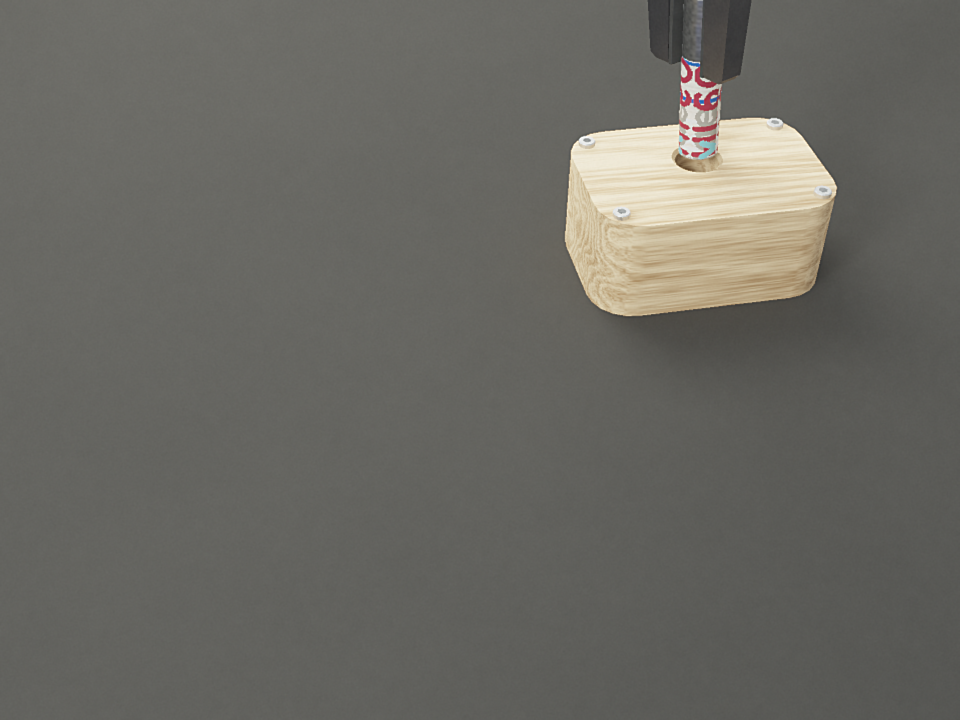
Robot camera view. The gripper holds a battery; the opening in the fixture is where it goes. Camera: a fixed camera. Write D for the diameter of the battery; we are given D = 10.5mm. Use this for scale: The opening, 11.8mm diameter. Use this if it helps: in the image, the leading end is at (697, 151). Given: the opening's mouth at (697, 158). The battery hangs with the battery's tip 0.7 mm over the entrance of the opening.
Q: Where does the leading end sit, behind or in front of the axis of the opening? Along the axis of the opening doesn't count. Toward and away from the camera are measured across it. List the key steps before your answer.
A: Leading end at (697, 151), opening at (697, 158)
Gap along the axis ≈ 0.7 mm
Pushed straight in, it lands at (697, 154)
Its miss has a component of 4.4 px away from the viewer
Scale that way ≈ 1.99 px/mm
Offset = 4.4 / 1.99 = 2.2 mm
Final answer: Behind

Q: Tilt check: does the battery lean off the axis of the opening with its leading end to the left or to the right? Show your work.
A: Leading end at (697, 151)
20 mm back along its center line: (701, 81)
If it were straight, that would be at (707, 85)
The difference has a component of 6.8 px to the left
At about 3.9 px/mm, that's 6.8 / 3.9 = 1.7 mm
Its top leans asin(1.7 / 20) = 5° that way, so its leading end points to the right
Final answer: Right
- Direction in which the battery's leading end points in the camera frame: [0.06, 0.81, 0.58]
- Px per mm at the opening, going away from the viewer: 2.0
